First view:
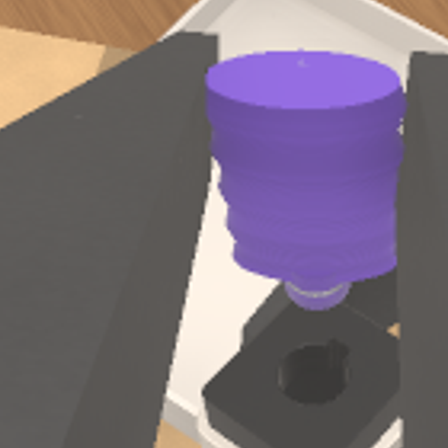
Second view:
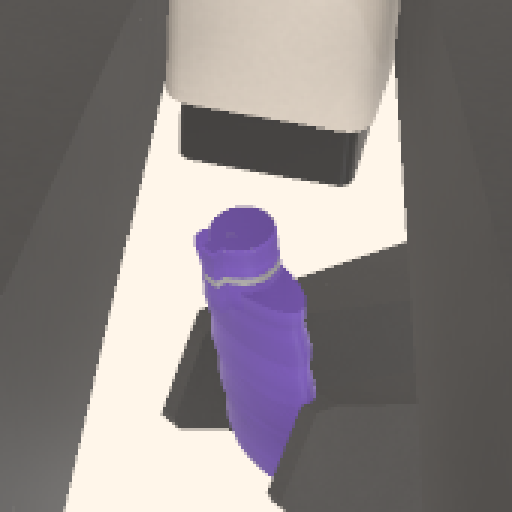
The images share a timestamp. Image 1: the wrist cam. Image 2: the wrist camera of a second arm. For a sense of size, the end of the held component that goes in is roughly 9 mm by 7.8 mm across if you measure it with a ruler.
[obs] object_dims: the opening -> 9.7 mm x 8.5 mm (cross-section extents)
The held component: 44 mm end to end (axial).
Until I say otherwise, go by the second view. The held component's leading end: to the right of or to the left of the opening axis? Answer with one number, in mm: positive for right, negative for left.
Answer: -4.0
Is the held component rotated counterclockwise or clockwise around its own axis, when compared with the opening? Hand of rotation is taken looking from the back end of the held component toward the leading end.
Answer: counterclockwise
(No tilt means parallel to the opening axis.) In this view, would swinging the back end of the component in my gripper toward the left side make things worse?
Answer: No
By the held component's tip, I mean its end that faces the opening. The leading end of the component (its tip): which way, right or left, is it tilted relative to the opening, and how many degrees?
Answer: Left, 9°
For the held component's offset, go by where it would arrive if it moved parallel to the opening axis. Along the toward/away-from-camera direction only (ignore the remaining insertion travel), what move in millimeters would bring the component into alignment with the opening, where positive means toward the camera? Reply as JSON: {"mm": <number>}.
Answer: {"mm": -4.5}
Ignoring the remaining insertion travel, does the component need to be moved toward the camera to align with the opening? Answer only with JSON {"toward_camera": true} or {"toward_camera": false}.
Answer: {"toward_camera": false}
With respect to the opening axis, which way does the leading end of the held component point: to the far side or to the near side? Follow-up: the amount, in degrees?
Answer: 7° to the near side
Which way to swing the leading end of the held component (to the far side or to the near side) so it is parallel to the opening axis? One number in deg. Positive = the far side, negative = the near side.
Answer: 7
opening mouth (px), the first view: x=313, y=374
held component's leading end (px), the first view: x=317, y=280
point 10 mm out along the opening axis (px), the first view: x=309, y=329
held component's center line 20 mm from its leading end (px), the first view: x=311, y=202
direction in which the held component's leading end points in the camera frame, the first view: [0.05, 0.63, 0.78]
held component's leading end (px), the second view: x=241, y=227
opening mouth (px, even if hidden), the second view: x=284, y=124
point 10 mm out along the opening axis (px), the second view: x=279, y=197
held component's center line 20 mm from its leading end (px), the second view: x=259, y=344
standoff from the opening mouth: 11.3 mm
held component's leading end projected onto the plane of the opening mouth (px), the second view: x=246, y=143
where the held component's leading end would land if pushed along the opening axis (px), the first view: x=321, y=332
